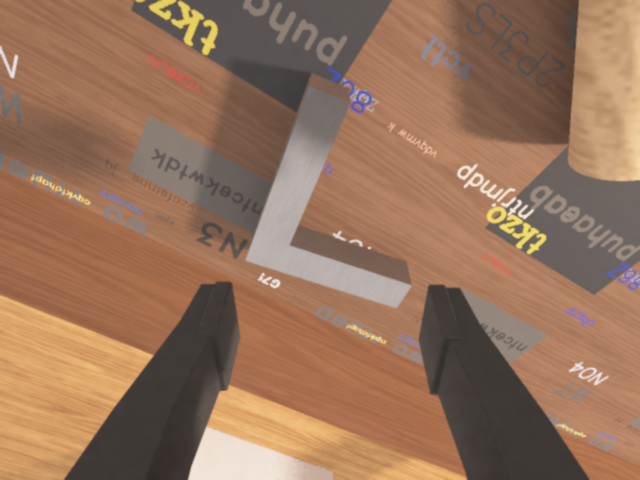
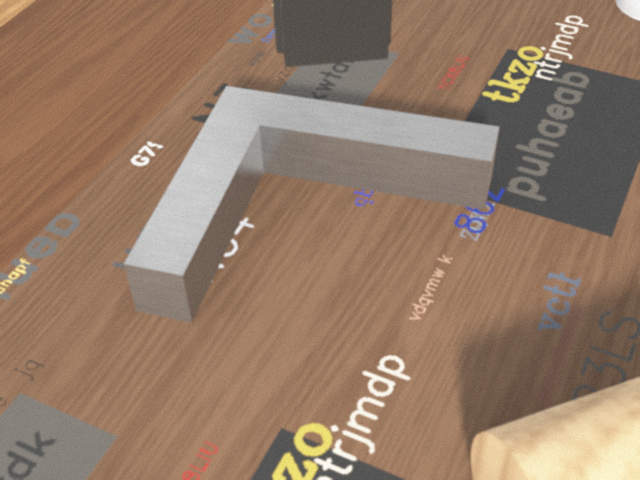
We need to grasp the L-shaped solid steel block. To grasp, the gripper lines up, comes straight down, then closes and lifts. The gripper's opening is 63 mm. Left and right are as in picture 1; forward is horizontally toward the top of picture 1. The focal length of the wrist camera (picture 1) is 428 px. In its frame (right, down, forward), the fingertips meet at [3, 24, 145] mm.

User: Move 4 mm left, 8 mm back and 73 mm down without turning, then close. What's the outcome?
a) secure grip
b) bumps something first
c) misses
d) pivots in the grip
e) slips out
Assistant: b

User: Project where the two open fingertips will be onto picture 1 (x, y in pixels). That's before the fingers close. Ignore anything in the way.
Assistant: [258, 217] and [386, 218]

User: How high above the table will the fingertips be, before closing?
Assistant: 11 mm

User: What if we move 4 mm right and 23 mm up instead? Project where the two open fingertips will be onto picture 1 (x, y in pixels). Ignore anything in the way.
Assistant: [235, 366] and [450, 370]

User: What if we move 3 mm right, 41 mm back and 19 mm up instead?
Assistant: [248, 432] and [426, 436]
